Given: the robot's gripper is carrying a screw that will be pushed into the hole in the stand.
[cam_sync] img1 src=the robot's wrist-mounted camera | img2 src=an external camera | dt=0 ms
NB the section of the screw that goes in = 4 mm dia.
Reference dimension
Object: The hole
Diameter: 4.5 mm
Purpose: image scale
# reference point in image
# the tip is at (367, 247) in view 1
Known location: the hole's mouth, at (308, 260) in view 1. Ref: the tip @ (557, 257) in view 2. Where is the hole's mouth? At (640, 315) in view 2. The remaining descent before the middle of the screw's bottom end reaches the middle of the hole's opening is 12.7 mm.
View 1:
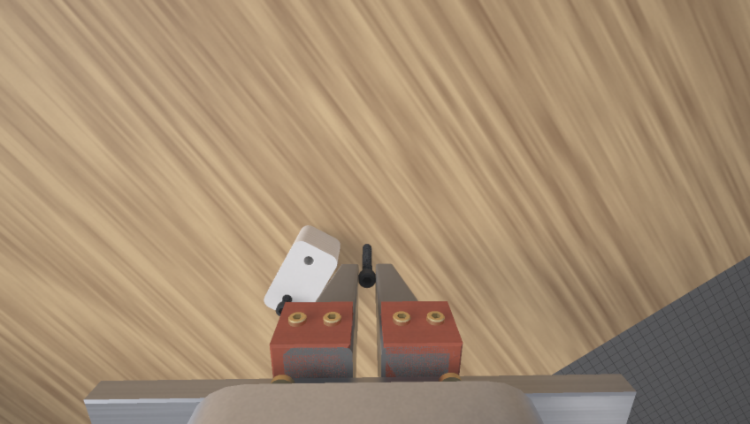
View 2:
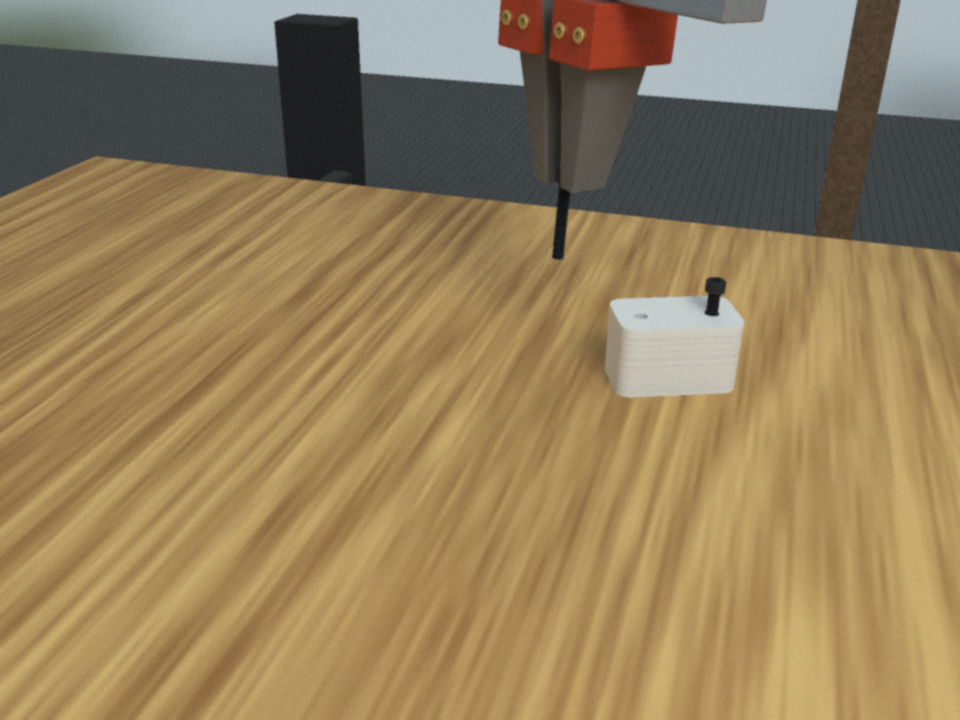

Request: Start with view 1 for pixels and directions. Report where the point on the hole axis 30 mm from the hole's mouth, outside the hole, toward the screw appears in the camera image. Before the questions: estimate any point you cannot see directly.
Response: (297, 291)
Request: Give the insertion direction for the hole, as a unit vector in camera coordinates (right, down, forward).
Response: [-0.04, -0.29, 0.96]
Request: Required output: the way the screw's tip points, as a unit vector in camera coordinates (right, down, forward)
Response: [-0.03, -0.34, 0.94]
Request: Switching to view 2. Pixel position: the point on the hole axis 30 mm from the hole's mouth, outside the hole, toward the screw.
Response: (649, 224)
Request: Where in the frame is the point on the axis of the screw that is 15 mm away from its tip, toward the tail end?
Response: (562, 212)
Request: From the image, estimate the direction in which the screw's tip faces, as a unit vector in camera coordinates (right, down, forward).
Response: [-0.06, 0.89, 0.45]
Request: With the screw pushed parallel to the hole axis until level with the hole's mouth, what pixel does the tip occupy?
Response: (555, 294)
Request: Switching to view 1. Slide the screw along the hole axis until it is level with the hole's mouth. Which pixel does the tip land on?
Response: (366, 237)
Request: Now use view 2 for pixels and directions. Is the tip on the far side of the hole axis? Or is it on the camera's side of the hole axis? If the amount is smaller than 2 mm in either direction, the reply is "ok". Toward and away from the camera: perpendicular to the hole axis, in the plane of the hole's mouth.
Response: far side
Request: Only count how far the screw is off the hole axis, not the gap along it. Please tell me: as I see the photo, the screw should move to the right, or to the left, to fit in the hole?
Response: To the right
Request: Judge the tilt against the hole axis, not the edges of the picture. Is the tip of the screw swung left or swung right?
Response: It's swung left.
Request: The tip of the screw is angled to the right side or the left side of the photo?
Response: It is angled to the left side.
